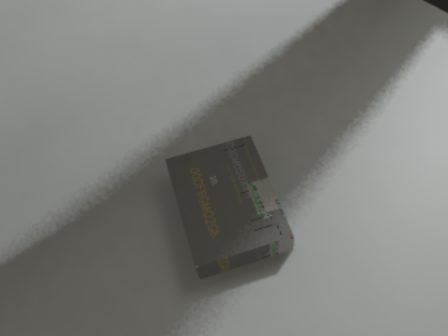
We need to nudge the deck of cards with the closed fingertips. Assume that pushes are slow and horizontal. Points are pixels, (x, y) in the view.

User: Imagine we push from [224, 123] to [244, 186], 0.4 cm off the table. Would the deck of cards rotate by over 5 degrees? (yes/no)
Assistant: yes
